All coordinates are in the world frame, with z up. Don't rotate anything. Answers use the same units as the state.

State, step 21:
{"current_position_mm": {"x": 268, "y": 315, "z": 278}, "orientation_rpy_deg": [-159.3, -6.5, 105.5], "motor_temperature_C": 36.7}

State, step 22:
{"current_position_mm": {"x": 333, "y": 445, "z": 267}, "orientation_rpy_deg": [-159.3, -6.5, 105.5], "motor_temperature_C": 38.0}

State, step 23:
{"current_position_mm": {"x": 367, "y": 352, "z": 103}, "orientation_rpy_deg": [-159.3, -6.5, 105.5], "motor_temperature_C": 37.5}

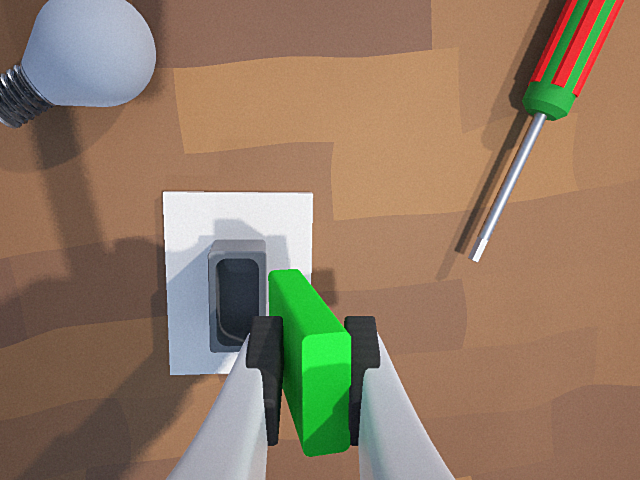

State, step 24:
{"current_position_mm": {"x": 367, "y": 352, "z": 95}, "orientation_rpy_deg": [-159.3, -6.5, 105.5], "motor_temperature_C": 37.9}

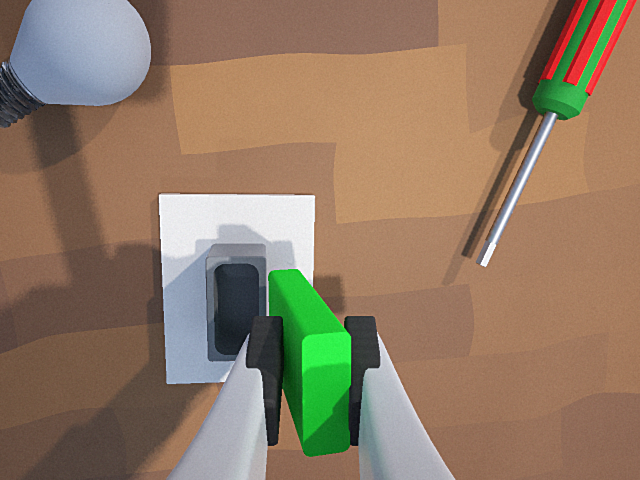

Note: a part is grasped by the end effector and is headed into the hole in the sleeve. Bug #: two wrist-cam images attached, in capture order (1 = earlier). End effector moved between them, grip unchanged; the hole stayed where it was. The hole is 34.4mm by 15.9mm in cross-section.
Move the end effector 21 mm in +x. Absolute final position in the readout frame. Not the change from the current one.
{"x": 388, "y": 352, "z": 95}
